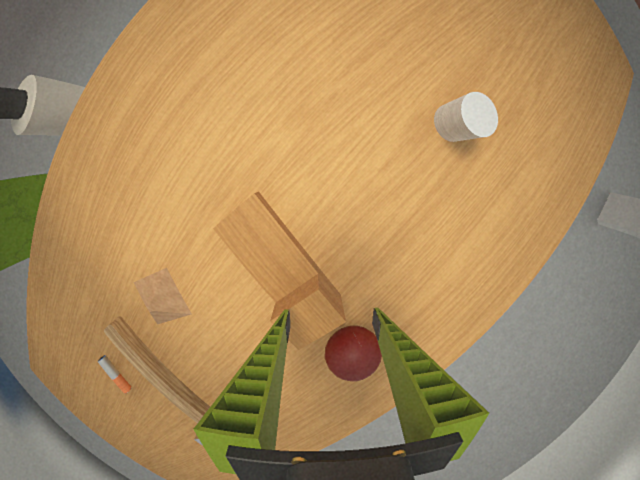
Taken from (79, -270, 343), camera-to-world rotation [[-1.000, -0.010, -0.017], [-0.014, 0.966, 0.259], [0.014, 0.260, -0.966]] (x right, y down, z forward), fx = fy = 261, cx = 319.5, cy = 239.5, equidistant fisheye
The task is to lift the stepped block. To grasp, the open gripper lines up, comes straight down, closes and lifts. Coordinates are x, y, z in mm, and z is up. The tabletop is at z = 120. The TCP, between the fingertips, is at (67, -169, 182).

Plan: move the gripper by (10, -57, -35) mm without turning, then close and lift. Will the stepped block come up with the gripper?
No

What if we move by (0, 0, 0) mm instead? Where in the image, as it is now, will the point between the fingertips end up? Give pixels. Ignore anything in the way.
(332, 317)

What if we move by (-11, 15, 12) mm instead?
(347, 343)

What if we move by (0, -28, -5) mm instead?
(332, 279)

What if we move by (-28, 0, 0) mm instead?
(370, 316)

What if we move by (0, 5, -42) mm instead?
(328, 296)

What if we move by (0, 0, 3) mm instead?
(332, 320)

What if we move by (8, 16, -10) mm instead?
(320, 328)

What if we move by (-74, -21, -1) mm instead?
(432, 288)
